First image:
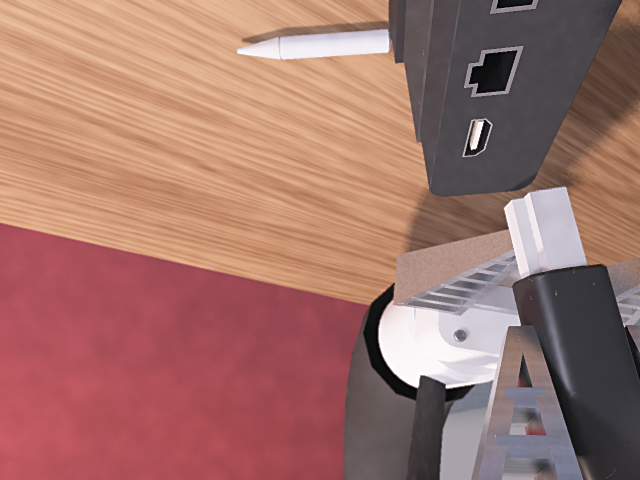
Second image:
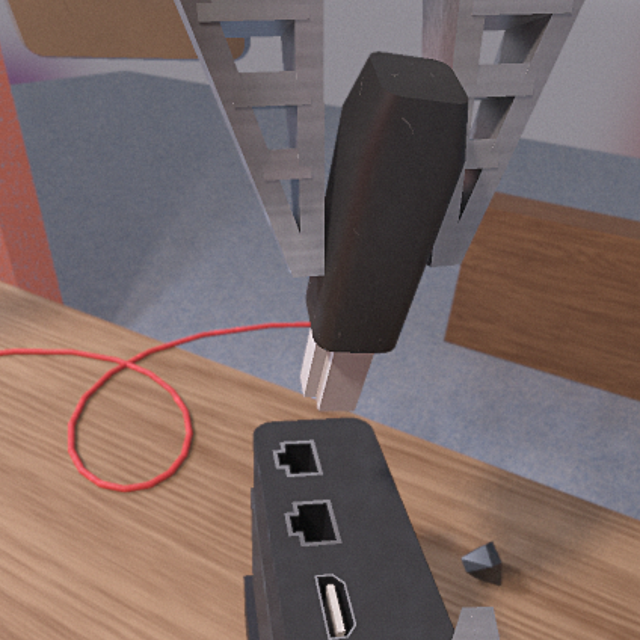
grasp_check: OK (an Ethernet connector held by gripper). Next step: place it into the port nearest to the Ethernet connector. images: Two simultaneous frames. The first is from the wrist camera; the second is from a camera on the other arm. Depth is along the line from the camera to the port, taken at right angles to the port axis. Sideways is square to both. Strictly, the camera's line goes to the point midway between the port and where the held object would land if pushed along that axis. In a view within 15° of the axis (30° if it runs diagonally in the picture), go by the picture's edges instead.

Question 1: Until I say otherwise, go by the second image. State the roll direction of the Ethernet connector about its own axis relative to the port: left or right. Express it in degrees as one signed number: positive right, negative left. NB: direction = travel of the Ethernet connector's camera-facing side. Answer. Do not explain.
0
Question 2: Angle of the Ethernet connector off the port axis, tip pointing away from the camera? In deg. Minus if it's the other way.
13
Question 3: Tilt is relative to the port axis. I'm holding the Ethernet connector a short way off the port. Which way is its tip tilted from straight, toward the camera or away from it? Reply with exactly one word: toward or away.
away
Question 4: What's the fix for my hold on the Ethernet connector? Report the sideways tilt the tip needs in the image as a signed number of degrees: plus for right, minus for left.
8°
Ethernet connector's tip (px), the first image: (536,198)
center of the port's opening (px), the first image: (495,72)
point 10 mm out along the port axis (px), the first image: (505,105)
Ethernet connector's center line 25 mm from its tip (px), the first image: (569,328)
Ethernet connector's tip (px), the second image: (331,388)
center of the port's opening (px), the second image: (316,522)
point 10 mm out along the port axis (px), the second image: (318,488)
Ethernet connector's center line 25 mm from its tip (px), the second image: (364,269)
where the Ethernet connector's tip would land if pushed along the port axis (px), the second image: (319,521)
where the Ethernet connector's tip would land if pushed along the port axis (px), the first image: (499,72)
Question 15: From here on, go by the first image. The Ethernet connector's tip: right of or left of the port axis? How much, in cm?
0.07 cm right
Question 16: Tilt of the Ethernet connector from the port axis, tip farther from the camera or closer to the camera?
closer
